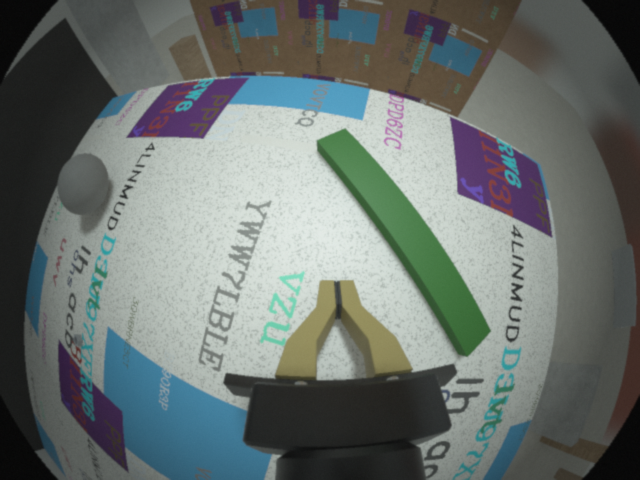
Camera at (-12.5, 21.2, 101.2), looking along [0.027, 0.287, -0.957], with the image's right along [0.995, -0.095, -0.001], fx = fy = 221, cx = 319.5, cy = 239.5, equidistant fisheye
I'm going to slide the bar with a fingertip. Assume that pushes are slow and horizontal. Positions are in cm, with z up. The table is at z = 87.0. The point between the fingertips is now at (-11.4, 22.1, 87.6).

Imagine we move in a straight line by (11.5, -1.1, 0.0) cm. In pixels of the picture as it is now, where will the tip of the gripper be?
(485, 278)

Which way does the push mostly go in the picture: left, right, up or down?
right

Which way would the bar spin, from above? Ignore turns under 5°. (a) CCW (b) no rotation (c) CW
a

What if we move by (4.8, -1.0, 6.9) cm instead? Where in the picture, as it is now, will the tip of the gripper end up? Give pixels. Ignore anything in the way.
(478, 280)

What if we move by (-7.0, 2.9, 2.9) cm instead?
(207, 240)
